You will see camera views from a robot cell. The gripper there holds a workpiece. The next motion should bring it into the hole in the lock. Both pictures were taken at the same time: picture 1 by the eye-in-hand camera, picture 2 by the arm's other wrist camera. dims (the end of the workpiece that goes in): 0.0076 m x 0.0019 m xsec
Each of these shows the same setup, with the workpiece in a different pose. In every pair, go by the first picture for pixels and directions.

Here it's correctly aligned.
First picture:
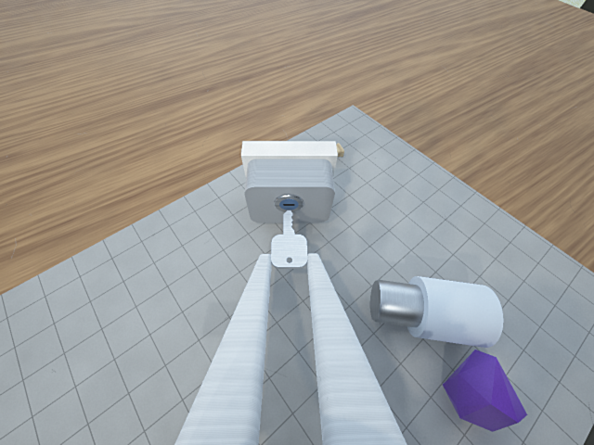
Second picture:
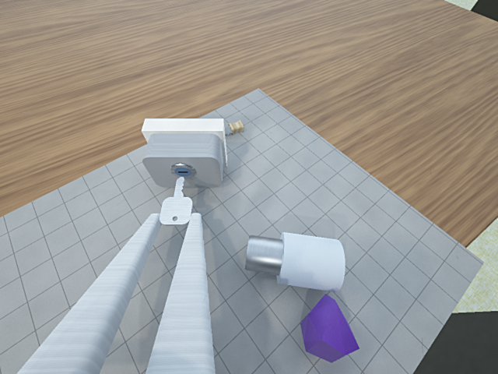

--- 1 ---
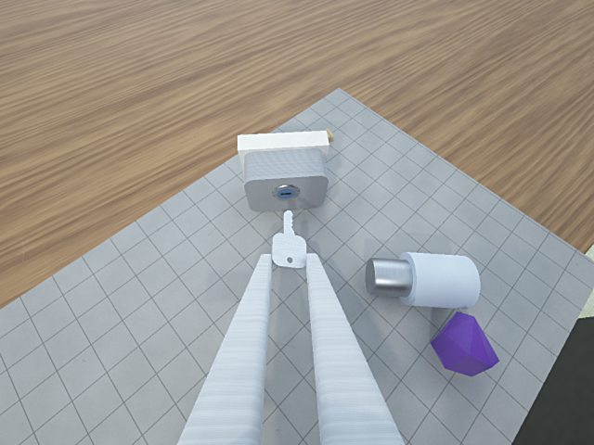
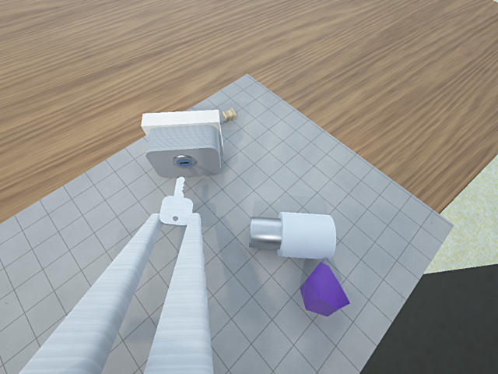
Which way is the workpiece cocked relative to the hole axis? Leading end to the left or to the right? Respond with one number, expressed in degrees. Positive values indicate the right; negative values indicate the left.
4

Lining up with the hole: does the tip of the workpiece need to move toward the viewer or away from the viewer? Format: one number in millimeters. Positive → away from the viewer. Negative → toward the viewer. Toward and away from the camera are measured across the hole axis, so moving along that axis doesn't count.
8

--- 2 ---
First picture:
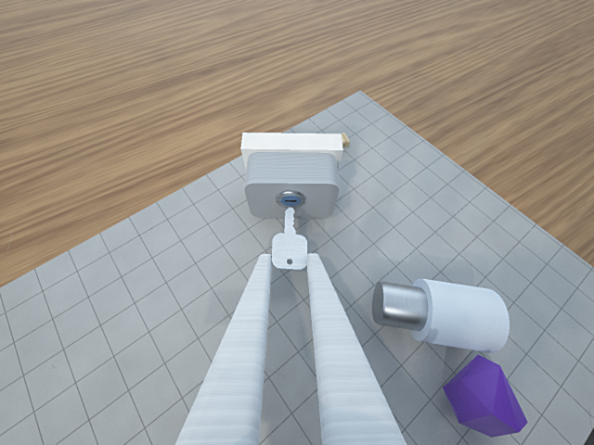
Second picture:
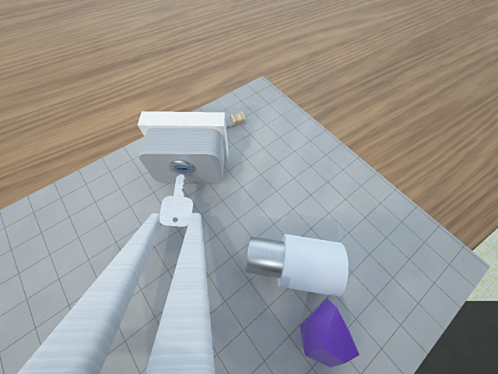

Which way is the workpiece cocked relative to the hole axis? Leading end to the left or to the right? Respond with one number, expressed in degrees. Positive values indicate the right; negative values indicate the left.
1

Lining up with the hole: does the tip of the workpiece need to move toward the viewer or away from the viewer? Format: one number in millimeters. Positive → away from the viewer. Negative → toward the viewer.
-2

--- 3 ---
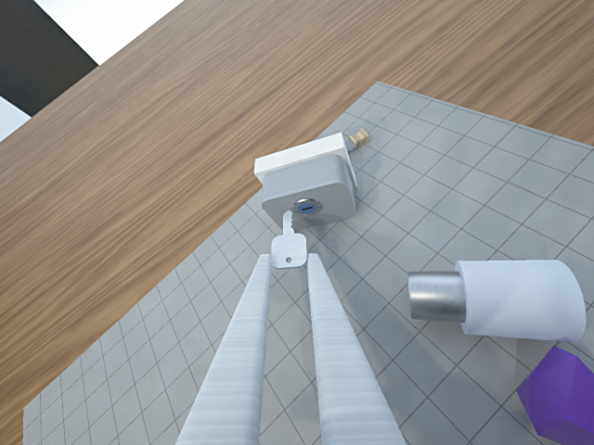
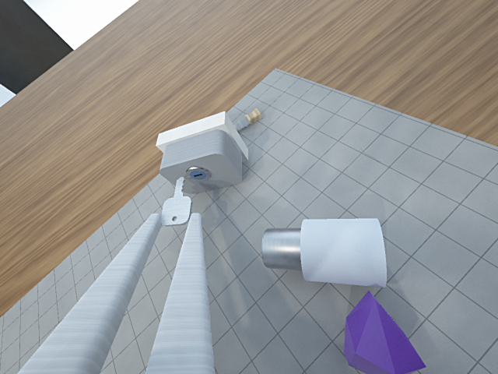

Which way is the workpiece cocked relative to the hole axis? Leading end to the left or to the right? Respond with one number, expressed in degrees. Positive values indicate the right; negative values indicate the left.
0

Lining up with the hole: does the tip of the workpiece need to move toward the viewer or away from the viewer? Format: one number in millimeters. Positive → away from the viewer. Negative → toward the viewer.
1
